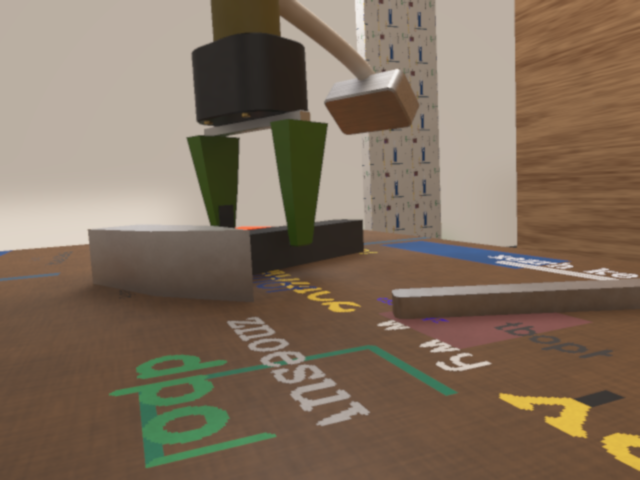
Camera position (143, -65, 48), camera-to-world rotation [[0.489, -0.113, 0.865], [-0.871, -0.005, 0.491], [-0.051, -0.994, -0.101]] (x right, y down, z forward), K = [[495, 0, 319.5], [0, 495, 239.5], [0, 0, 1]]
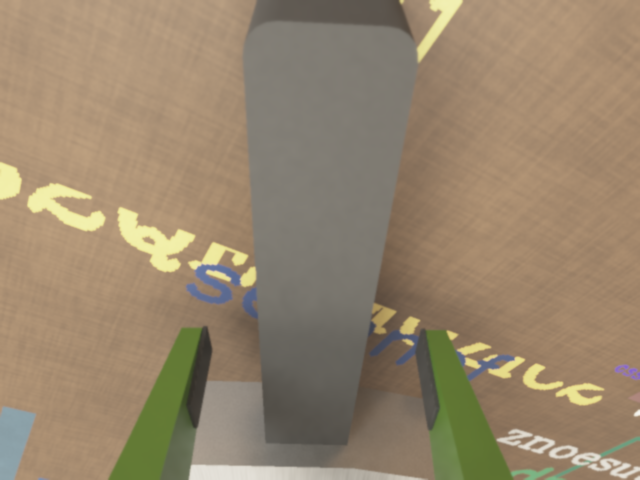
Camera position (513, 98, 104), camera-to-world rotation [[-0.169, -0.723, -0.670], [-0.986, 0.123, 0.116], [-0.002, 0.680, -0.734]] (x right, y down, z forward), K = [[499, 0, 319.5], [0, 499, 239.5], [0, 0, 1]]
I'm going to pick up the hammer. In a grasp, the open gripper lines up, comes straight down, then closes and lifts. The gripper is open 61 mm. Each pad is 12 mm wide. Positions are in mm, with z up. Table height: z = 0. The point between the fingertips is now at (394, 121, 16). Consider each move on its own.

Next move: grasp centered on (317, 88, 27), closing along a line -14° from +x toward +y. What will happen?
It swings in the fingers, since they grip too far from its center of mass.

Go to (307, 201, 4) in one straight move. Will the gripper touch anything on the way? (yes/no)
yes

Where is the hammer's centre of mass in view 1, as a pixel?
(171, 256)

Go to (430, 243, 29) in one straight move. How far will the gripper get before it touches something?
About 18 mm
